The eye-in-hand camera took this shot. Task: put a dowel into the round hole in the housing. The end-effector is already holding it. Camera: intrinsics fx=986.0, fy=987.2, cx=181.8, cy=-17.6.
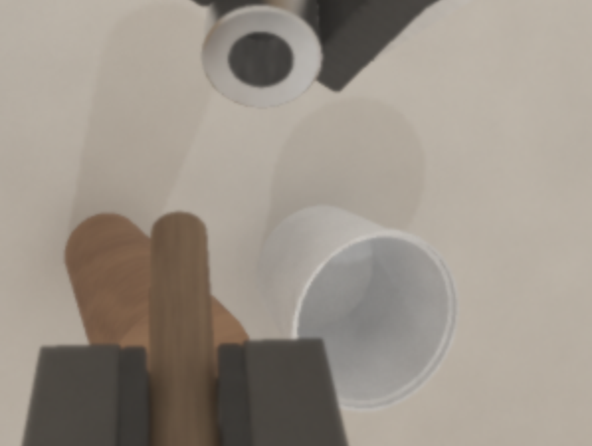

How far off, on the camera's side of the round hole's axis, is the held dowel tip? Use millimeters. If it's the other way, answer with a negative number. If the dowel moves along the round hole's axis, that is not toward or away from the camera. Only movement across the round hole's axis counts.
-11
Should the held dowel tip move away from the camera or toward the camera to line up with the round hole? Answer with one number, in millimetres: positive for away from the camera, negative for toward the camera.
-11
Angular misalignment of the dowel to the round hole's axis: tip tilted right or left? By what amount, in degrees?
5.8° left
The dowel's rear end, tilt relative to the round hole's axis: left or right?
right
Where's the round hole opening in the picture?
(261, 60)
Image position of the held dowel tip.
(178, 233)
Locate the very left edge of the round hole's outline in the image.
(227, 57)
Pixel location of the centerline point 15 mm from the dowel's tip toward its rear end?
(181, 340)
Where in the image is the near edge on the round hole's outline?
(263, 31)
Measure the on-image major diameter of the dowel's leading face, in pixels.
56
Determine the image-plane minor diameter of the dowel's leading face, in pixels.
43
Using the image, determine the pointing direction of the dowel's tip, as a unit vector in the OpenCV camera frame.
[-0.02, -0.46, 0.89]
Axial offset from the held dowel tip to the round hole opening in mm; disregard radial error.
20 mm
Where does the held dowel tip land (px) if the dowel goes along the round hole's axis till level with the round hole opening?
(191, 126)
